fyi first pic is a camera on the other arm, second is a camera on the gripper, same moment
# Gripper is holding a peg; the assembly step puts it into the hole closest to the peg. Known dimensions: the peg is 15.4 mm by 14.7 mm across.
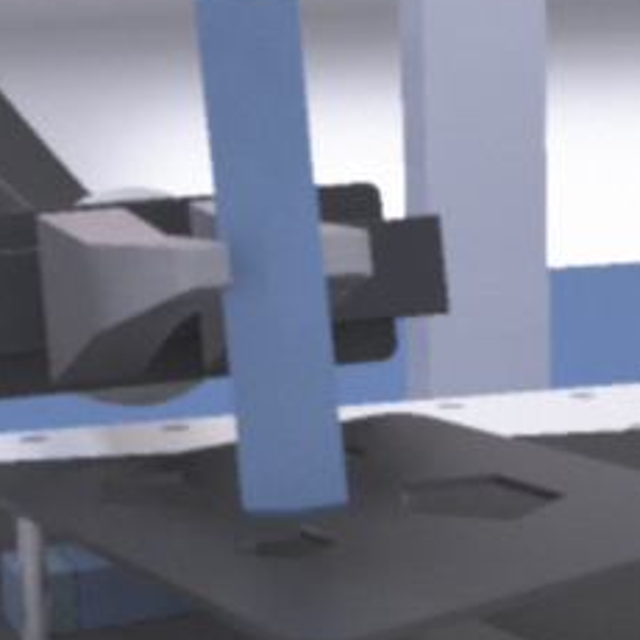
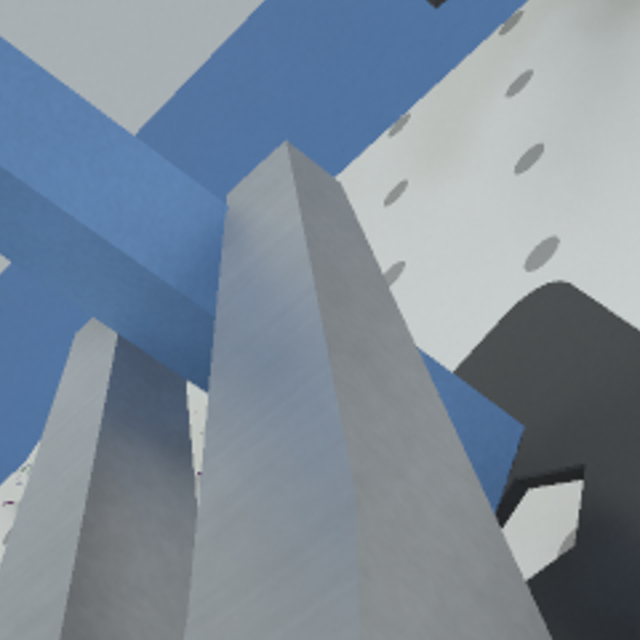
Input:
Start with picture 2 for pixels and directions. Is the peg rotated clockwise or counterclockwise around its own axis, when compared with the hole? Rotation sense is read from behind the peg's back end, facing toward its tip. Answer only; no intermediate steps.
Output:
clockwise
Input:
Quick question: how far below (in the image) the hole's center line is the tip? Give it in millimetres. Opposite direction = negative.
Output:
-0.7
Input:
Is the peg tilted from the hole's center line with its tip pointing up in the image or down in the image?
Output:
up
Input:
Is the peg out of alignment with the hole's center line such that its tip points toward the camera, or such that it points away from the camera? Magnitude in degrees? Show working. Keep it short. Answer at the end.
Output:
If it were straight, the peg would be seen about 63° from end-on
It's seen about 53° from end-on
Its back end leans 63 - 53 = 10° toward the camera, so its tip points away from the camera
Answer: away, 10 degrees
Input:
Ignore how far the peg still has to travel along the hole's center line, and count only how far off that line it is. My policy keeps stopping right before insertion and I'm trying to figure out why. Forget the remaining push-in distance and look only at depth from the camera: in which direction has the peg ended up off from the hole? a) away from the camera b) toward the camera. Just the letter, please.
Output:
a
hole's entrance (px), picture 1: (282, 542)
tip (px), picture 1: (297, 511)
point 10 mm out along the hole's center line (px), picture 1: (280, 477)
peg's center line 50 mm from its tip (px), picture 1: (264, 177)
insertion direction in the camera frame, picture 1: [0.04, 0.99, 0.13]
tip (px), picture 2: (470, 475)
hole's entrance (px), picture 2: (524, 529)
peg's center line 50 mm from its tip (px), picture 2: (92, 207)
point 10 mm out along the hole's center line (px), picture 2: (453, 469)
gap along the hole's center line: 5.9 mm
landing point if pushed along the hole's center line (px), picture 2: (511, 509)
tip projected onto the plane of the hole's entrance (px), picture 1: (298, 549)
